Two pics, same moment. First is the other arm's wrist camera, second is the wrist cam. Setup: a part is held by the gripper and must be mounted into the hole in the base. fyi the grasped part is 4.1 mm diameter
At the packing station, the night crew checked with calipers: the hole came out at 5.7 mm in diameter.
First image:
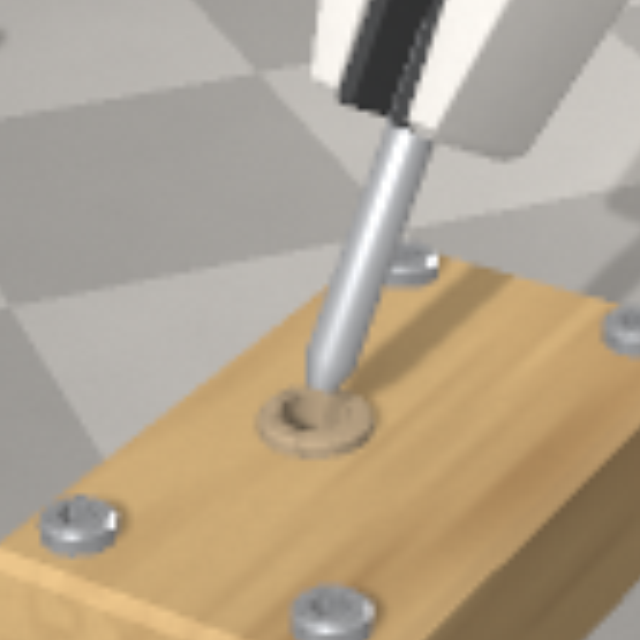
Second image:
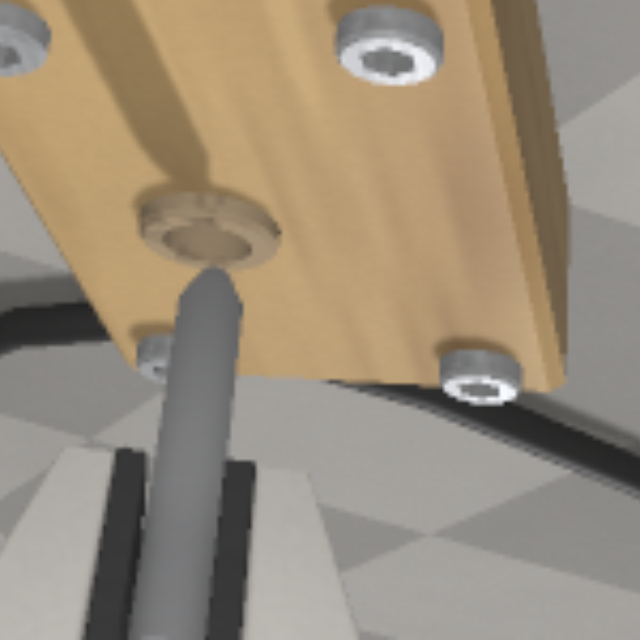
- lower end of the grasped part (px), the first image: (320, 388)
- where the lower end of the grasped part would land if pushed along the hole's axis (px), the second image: (218, 246)
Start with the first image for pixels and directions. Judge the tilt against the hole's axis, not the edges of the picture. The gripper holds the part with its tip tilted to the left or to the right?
The tip is tilted to the left.
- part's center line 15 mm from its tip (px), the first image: (385, 204)
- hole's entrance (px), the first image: (314, 411)
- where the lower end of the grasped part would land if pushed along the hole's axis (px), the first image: (321, 415)
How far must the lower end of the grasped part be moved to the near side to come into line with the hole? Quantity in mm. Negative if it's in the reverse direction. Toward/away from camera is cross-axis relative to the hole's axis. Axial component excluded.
-0.5
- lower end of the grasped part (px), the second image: (213, 281)
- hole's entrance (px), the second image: (207, 244)
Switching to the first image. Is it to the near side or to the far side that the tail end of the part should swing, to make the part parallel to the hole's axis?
near side
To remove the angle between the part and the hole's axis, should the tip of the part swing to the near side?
no
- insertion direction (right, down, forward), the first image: [0.04, 0.96, 0.27]
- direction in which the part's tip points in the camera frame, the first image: [-0.34, 0.94, -0.06]
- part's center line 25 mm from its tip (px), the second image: (173, 593)
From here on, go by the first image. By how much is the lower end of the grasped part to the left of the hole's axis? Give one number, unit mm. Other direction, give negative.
-0.5
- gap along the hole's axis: 2.4 mm
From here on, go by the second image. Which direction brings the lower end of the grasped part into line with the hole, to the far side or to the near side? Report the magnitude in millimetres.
0.0 mm
